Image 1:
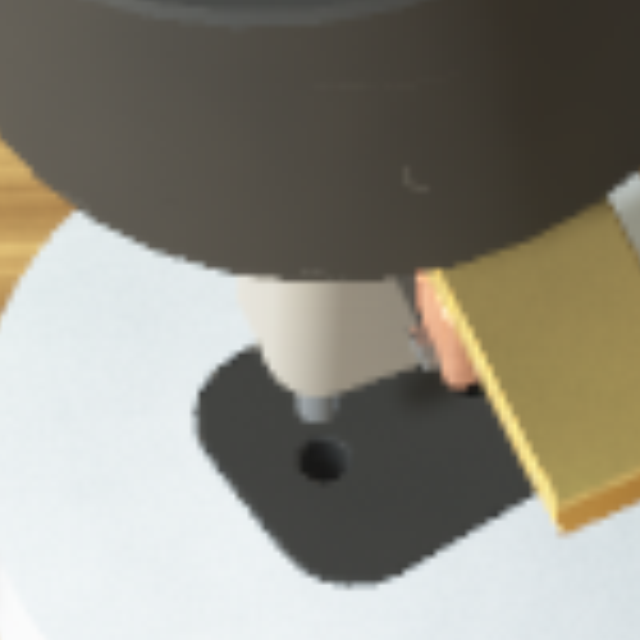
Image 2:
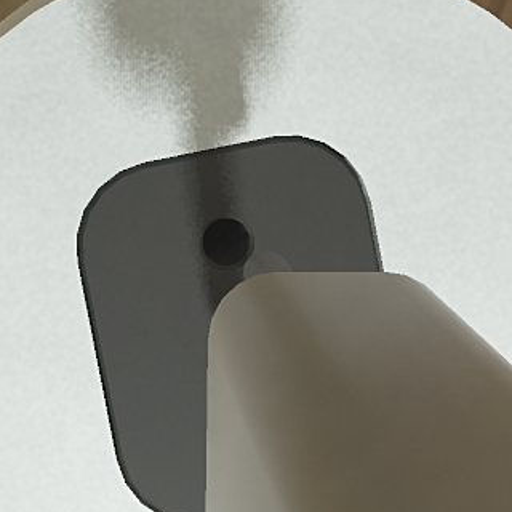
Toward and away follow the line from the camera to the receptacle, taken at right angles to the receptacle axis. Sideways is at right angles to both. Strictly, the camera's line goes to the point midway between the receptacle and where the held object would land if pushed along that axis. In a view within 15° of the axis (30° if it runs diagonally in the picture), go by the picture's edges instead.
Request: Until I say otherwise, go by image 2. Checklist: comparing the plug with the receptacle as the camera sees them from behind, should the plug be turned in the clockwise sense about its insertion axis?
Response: No
